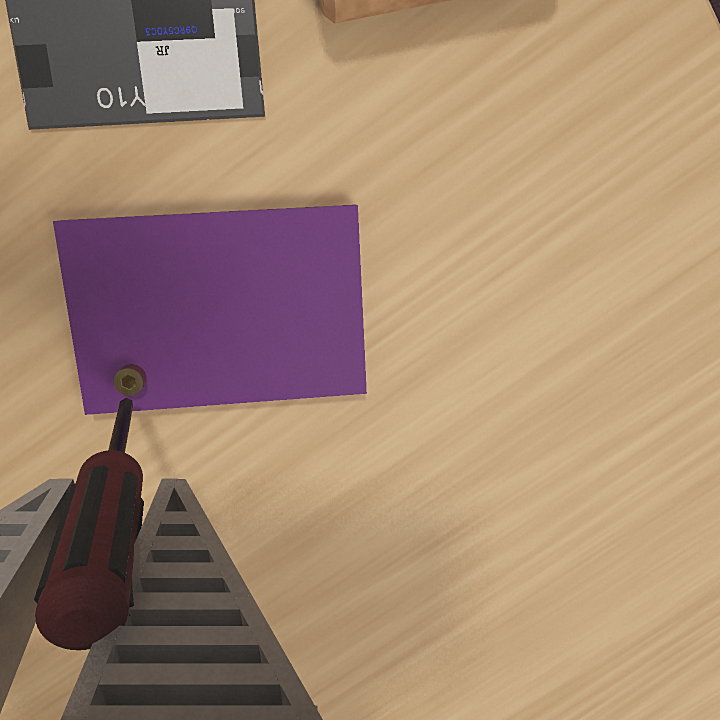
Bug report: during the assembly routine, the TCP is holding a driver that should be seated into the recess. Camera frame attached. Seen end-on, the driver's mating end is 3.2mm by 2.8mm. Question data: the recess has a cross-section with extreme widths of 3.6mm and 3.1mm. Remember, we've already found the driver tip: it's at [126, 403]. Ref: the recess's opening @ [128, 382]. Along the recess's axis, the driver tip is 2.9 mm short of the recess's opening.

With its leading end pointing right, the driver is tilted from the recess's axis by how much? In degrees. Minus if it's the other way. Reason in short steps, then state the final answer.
Leading end at [126, 403]
50 mm back along its center line: [104, 510]
If it were straight, that would be at [49, 501]
The difference has a component of 51.7 px right
At about 6.34 px/mm, that's 51.7 / 6.34 = 8.2 mm
Its back end leans asin(8.2 / 50) = 9° that way, so its leading end points left
Final answer: -9
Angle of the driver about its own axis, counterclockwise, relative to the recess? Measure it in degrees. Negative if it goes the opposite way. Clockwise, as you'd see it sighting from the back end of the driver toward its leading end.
-3
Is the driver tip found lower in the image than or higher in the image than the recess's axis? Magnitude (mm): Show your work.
Leading end at [126, 403], recess at [128, 382]
Gap along the axis ≈ 2.9 mm
Pushed straight in, it lands at [129, 399]
Its miss has a component of 17.7 px down in the image
Scale that way ≈ 4.01 px/mm
Offset = 17.7 / 4.01 = 4.4 mm
Final answer: 4.4 mm lower
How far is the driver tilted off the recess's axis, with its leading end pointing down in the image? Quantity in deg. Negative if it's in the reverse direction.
-3
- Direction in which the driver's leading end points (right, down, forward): [-0.25, -0.29, 0.92]
